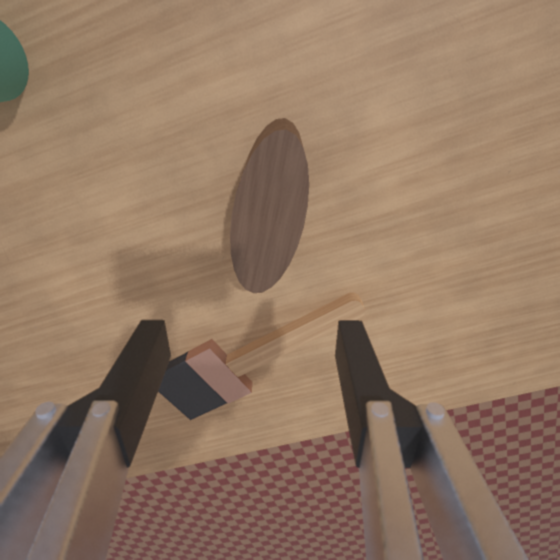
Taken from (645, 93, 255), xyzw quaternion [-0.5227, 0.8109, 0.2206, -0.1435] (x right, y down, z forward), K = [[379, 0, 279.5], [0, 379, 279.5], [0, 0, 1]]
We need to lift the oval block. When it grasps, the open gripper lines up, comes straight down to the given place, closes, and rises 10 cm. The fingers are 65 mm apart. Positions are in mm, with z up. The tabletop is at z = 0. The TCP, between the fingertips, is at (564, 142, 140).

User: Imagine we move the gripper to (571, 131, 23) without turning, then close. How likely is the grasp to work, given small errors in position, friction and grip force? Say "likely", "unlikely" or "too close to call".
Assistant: likely

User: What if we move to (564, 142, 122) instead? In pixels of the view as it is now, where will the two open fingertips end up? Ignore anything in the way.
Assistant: (178, 311) and (330, 311)

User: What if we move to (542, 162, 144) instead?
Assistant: (153, 397) and (309, 397)

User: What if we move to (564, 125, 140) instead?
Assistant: (206, 324) and (378, 324)
